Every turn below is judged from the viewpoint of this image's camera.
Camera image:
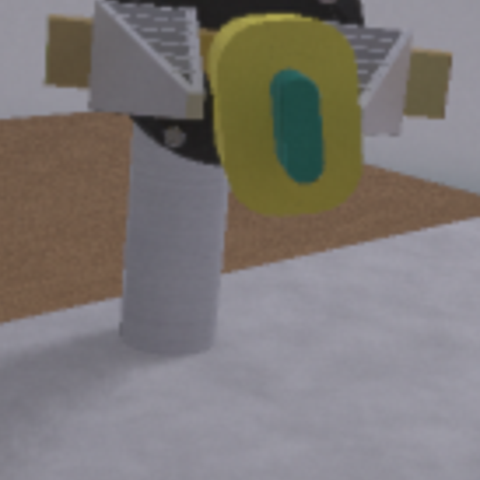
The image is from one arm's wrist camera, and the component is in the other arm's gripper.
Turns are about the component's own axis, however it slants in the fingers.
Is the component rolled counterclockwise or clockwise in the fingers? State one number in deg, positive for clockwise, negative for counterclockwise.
-10
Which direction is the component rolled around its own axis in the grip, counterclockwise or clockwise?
counterclockwise
